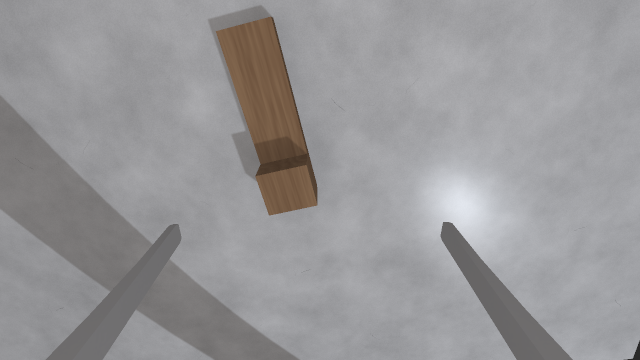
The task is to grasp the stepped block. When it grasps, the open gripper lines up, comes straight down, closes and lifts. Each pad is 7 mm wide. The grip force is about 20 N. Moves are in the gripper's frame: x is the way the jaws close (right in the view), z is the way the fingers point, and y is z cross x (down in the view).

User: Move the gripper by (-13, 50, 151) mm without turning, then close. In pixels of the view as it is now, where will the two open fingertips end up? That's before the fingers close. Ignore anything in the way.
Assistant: (249, 178) and (348, 177)

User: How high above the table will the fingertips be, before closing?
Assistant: 17 mm

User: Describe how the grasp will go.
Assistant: It's held firmly, and lifts cleanly.
